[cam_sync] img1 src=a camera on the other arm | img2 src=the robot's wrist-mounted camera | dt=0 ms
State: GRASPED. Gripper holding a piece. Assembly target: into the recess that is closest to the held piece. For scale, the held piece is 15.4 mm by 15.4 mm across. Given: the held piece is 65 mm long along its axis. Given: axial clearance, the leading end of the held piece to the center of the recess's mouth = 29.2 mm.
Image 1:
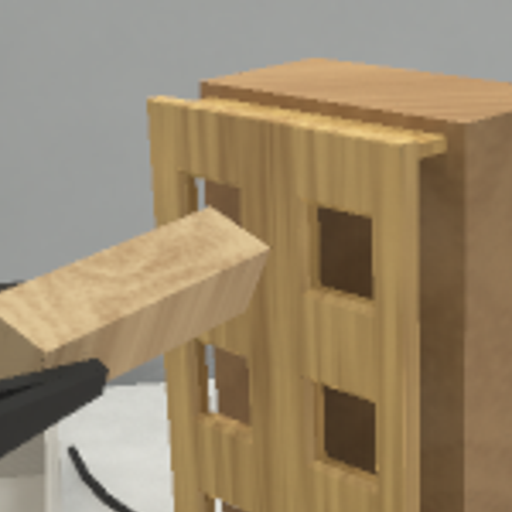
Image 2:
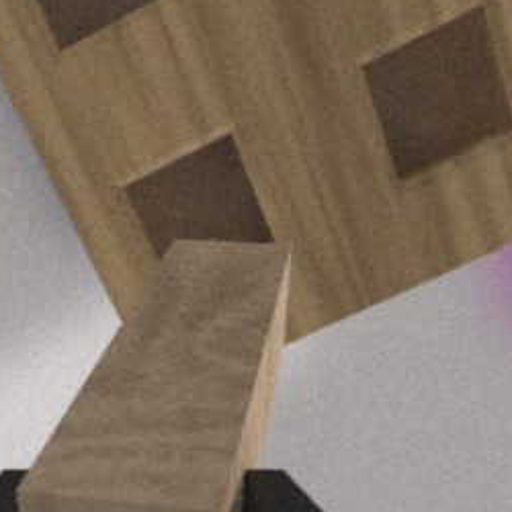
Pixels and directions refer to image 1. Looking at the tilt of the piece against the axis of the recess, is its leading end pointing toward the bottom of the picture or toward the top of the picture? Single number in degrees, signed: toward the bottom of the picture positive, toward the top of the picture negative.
-5
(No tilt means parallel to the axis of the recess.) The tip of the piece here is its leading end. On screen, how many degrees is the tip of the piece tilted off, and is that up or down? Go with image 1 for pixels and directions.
5°, up
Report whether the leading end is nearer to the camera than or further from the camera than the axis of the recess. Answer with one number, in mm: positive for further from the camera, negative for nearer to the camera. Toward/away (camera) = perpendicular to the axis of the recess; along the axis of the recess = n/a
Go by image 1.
-2.5
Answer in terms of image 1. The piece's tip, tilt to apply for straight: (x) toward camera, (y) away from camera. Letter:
x
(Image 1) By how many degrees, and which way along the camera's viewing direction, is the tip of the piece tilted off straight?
12° away from the camera
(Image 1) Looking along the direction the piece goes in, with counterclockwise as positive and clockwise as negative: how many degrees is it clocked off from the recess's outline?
-26°
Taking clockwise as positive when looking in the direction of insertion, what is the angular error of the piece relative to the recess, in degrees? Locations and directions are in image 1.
26°
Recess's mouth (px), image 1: [334, 255]
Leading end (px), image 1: [228, 259]
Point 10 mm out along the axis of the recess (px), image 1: [299, 266]
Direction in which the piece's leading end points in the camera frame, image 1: [0.59, -0.32, 0.74]
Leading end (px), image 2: [230, 298]
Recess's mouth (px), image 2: [201, 217]
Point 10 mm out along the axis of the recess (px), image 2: [204, 229]
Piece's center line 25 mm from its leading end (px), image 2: [200, 374]
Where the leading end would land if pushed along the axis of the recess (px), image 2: [215, 252]
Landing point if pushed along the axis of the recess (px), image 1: [334, 227]
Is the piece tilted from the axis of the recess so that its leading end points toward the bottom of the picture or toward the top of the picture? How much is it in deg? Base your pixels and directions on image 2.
5° up
